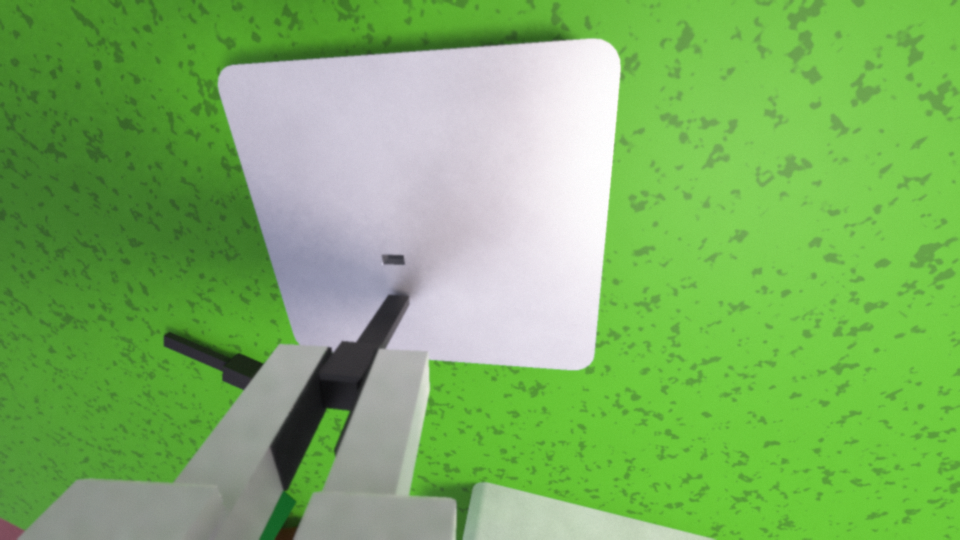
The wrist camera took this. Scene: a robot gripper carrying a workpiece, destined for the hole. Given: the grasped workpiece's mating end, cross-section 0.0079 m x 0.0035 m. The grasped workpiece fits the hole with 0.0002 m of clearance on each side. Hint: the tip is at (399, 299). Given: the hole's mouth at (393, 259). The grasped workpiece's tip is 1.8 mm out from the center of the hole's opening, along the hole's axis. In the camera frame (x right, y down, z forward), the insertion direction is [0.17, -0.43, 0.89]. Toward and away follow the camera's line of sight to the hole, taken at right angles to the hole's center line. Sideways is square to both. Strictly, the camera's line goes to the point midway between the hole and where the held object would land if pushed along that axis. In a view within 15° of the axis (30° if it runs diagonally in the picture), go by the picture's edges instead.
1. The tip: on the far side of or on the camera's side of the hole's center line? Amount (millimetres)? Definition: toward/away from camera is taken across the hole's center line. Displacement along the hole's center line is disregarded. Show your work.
Tip at (399, 299), hole at (393, 259)
Gap along the axis ≈ 1.8 mm
Pushed straight in, it lands at (400, 297)
Its miss has a component of 25.3 px away from the camera
Scale that way ≈ 2.28 px/mm
Offset = 25.3 / 2.28 = 11.1 mm
So: 11.1 mm to the far side
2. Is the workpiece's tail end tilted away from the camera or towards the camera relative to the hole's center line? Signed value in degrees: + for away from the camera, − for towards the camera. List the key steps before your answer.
If it were straight, the workpiece would be seen about 37° from end-on
It's seen about 32° from end-on
Its tail end leans 37 - 32 = 5° towards the camera, so its tip points away from the camera
So: -5
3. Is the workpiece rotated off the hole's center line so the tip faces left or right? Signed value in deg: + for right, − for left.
-1
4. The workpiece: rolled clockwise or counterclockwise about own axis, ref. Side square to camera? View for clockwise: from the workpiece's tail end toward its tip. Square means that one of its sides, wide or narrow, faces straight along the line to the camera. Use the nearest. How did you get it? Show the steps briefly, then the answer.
Across its tip, its midline runs from (388, 298) to (409, 300)
Square to the camera, that would run from (389, 294) to (408, 304)
So it's rolled about 29° counterclockwise
So: counterclockwise
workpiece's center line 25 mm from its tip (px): (376, 336)
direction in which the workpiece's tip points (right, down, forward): [0.10, -0.38, 0.92]
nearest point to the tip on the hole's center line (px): (391, 262)
